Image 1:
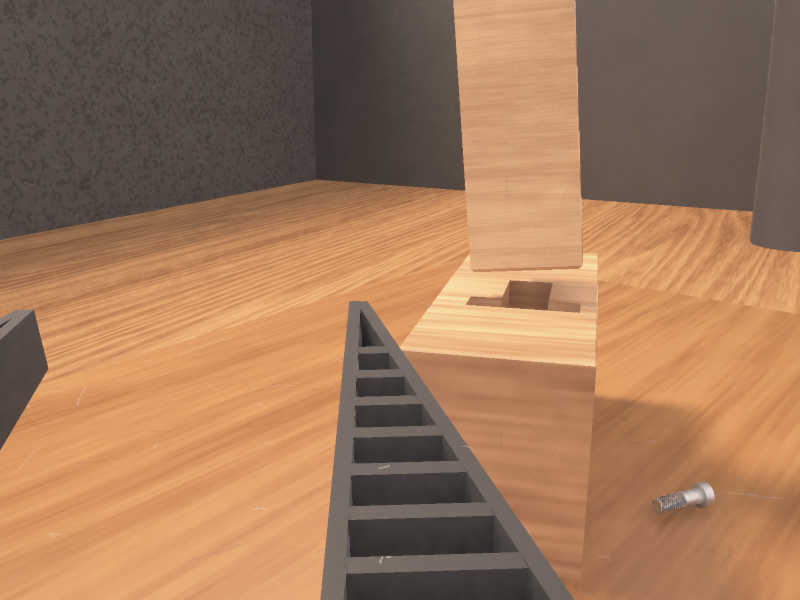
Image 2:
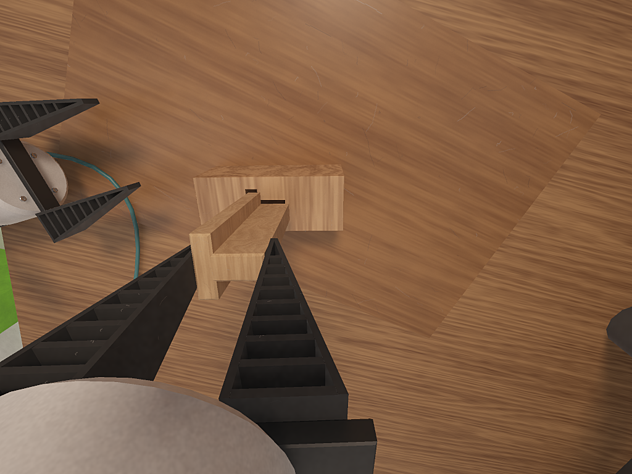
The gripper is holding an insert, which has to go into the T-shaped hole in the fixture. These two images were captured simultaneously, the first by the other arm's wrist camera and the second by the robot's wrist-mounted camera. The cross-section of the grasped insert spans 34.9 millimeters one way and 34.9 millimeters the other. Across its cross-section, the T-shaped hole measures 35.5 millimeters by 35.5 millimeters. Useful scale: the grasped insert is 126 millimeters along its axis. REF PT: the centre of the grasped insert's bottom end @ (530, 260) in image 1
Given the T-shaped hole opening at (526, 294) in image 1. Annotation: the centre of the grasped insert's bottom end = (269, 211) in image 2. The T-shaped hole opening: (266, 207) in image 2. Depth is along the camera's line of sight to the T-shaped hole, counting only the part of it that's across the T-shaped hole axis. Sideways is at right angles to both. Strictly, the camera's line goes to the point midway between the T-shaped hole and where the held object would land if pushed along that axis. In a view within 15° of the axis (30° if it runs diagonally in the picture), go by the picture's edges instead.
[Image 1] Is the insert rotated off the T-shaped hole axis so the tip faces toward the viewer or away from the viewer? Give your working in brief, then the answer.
If it were straight, the insert would be seen about 77° from end-on
It's seen about 79° from end-on
Its back end leans 79 - 77 = 2° away from the viewer, so its tip points toward the viewer
=> toward
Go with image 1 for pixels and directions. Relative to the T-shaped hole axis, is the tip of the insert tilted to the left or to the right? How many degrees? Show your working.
Tip at (530, 260)
50 mm back along its center line: (523, 107)
If it were straight, that would be at (537, 107)
The difference has a component of 14.3 px to the left
At about 3.17 px/mm, that's 14.3 / 3.17 = 4.5 mm
Its back end leans asin(4.5 / 50) = 5° that way, so its tip points to the right
=> 5 degrees right
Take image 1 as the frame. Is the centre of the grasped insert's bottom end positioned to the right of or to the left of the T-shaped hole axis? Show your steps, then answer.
Tip at (530, 260), T-shaped hole at (526, 294)
Gap along the axis ≈ 10.4 mm
Pushed straight in, it lands at (528, 290)
Its miss has a component of 2.0 px to the right
Scale that way ≈ 3.01 px/mm
Offset = 2.0 / 3.01 = 0.7 mm
=> right
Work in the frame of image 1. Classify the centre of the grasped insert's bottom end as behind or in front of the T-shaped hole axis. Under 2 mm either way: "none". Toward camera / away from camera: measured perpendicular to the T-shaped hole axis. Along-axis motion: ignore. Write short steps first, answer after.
Image 1: tip at (530, 260), T-shaped hole at (526, 294)
Image 2: tip at (269, 211), T-shaped hole at (266, 207)
Let g be the gap along the axis, d the offset away from image 1's camera, and s the offset to the right in image 1
s ≈ 0.7 mm
In image 1 it looks 11.4 mm out along the axis: 0.97 g + 0.26 d = 11.4
In image 2 it looks 4.4 mm across the axis (right is positive): 0.78 d + 0.63 s = 4.4
Solving: g = 10.4 mm, d = 5.1 mm
=> behind
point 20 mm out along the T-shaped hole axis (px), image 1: (529, 235)
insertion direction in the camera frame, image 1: [0.00, 0.96, 0.27]
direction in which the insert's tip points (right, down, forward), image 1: [0.08, 0.97, 0.23]
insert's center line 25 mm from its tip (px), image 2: (265, 218)
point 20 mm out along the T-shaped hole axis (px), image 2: (261, 214)
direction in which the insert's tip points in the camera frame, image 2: [0.01, -0.30, 0.95]
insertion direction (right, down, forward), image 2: [0.03, -0.39, 0.92]
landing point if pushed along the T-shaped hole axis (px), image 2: (271, 208)
